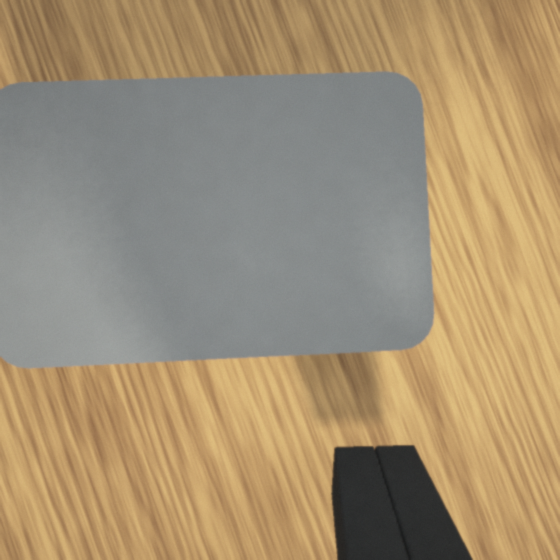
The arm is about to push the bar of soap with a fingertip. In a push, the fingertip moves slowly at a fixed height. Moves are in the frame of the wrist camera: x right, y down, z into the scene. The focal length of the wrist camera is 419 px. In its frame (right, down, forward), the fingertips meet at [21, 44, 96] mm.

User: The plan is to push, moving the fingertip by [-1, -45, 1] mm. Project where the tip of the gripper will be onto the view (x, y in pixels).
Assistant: [366, 274]

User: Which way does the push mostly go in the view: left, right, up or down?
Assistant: up

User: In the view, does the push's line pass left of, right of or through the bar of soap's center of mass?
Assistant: Right of it

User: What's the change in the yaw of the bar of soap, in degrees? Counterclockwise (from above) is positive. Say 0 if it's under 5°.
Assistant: 19
